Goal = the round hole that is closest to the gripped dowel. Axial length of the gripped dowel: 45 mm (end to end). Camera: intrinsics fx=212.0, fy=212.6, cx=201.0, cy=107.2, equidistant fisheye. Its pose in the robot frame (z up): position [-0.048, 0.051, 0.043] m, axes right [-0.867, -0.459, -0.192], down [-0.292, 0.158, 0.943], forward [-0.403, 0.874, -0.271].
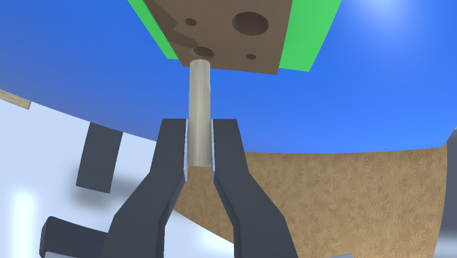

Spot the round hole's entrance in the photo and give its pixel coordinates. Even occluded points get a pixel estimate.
[202, 53]
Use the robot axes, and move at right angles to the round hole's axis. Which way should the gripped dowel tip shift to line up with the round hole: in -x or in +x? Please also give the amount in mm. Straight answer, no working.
-x, 1.4 mm
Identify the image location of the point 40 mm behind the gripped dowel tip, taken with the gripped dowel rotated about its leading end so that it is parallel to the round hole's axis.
[180, 152]
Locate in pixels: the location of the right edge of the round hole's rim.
[212, 55]
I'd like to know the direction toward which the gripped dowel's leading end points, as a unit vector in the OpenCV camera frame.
[0.00, -0.96, 0.27]
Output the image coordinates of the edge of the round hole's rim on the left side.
[192, 50]
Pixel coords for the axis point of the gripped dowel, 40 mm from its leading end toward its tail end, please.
[199, 154]
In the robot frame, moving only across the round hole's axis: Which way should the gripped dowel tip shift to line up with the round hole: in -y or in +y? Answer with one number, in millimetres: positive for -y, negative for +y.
-3.3
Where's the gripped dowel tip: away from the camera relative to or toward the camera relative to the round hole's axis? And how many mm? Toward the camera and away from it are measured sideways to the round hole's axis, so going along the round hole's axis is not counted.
Toward, 3.6 mm
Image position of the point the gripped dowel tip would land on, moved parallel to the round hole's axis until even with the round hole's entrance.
[203, 49]
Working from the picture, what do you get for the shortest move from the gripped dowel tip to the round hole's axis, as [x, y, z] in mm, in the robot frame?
[-1.4, 3.3, 0.0]
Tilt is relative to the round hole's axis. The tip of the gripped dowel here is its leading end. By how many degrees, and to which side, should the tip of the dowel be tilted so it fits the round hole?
11° to the right
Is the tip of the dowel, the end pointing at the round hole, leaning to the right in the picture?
No
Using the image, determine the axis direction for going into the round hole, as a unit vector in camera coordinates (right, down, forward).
[0.19, -0.94, 0.27]
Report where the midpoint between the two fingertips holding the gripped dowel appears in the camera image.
[199, 126]
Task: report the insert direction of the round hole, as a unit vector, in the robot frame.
[0.00, 0.00, -1.00]
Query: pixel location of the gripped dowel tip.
[199, 64]
